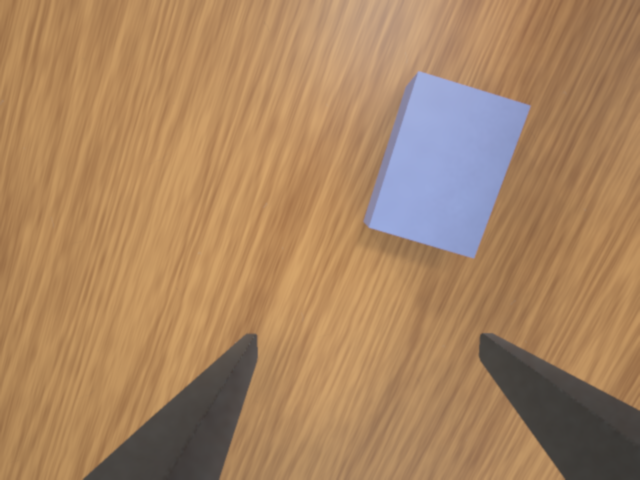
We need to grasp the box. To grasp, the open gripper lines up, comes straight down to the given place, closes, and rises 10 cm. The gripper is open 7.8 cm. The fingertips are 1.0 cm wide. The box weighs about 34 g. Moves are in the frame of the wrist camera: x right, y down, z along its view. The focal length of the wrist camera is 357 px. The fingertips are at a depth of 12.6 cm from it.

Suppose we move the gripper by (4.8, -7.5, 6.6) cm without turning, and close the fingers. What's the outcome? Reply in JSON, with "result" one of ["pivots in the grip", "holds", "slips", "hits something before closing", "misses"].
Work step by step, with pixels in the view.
Open fingertips: (368, 171) and (514, 169)
Their height above the table: 2.1 cm
Way in: clear.
The fingers overlap it by 0.8 cm from their tips.
Width at the pads: 6.4 cm
Once gripped, the pads press on it about 15° from head-on.
Weight: about 34 g
Center of mass: (438, 169), 0.1 cm horizontally from the middle of where it's gripped
The pads can hold that.
Answer: {"result": "holds"}
